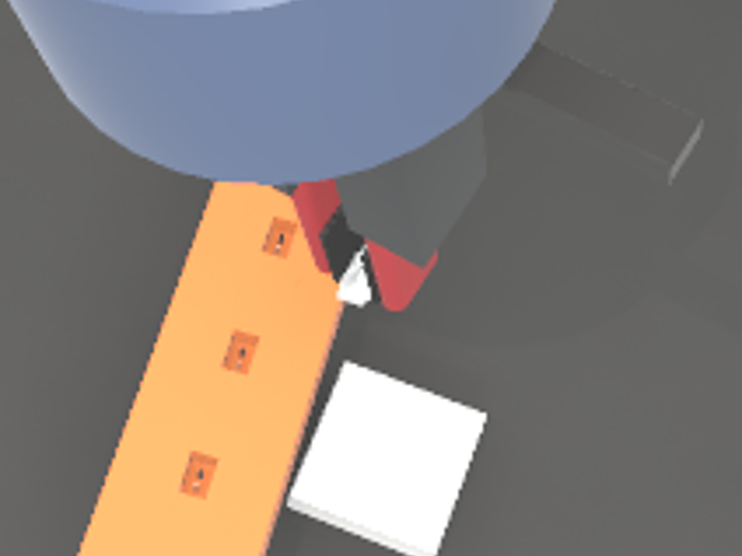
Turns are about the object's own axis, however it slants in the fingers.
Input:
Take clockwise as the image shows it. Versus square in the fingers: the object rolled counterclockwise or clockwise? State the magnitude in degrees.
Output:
22 deg counterclockwise
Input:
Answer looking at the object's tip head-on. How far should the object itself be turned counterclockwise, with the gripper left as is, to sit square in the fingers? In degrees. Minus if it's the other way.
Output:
22
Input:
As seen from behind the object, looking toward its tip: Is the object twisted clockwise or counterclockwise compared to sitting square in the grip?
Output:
Counterclockwise
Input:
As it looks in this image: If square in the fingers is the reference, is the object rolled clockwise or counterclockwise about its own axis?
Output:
Counterclockwise
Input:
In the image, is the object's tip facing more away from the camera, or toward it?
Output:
Away
